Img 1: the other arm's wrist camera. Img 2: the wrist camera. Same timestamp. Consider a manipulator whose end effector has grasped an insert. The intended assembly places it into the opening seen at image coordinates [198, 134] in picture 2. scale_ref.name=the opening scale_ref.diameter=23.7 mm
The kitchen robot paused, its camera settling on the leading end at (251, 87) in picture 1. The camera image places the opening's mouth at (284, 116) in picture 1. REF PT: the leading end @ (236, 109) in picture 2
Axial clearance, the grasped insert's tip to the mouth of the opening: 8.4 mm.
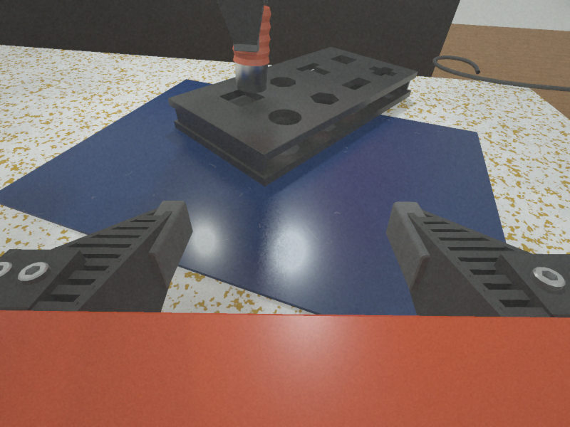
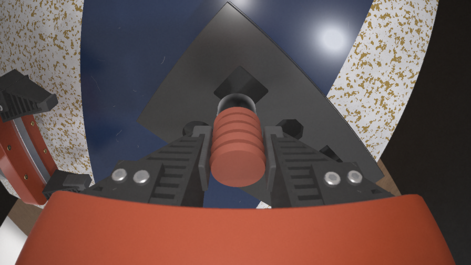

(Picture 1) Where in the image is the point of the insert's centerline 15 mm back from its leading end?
(251, 65)

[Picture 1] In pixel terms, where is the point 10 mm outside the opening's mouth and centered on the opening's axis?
(285, 103)

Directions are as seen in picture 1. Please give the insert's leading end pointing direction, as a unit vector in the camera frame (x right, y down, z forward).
[-0.07, 0.74, 0.67]

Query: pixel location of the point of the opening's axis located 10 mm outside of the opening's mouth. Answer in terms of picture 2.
(195, 143)

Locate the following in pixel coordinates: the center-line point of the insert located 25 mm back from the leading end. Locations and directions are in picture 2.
(237, 134)

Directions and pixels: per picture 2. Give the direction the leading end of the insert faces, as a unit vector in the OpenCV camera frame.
[-0.01, -0.61, 0.79]

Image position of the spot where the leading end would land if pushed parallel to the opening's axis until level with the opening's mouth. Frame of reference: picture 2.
(236, 102)

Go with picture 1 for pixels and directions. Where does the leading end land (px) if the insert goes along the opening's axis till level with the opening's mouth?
(252, 98)

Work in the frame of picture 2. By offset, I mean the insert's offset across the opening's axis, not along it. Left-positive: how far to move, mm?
21.6 mm

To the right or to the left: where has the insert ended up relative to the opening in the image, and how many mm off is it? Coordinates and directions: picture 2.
To the right, 21.6 mm

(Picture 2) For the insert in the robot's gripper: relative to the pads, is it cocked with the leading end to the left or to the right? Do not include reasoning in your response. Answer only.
Left

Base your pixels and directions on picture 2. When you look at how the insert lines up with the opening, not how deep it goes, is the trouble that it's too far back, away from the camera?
No

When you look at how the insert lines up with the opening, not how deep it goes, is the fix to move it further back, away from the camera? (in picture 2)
Yes
